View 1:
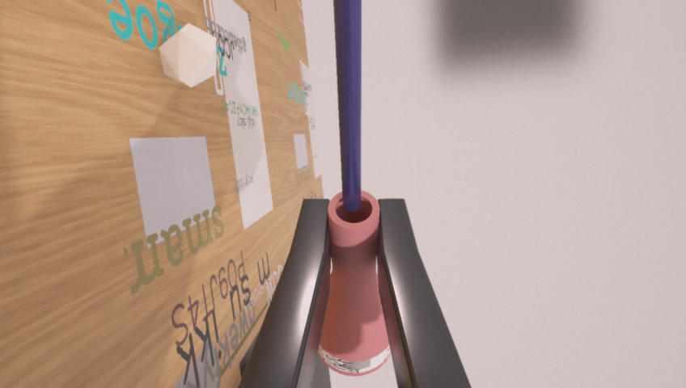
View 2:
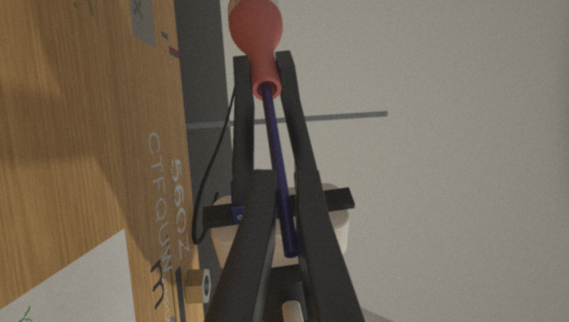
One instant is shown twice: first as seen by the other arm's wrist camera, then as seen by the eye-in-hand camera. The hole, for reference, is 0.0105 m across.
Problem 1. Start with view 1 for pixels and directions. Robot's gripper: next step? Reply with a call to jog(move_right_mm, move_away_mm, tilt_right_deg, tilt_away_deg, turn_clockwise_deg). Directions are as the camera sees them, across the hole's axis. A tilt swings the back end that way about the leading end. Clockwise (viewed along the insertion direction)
jog(0.5, -1.3, 1, 0, 0)
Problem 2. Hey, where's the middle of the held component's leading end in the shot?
[351, 204]
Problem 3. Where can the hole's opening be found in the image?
[353, 208]
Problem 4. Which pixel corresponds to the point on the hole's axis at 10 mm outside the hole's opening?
[353, 184]
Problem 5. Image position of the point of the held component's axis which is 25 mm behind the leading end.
[350, 138]
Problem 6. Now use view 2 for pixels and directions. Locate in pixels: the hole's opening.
[267, 89]
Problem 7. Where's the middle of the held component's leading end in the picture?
[265, 87]
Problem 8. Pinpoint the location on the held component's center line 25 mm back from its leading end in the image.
[270, 120]
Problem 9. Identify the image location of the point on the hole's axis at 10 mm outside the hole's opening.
[269, 101]
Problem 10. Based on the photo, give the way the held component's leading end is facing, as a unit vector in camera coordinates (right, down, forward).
[-0.13, -0.74, 0.66]
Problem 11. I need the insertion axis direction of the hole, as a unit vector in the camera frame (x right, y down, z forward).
[-0.14, -0.73, 0.67]
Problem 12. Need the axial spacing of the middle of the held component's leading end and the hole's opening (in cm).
0.0
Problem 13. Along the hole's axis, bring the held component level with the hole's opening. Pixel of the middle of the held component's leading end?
[265, 87]
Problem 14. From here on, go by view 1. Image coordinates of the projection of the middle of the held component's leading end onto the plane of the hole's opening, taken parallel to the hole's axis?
[351, 204]
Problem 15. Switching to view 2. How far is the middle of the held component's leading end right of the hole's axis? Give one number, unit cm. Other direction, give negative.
0.0
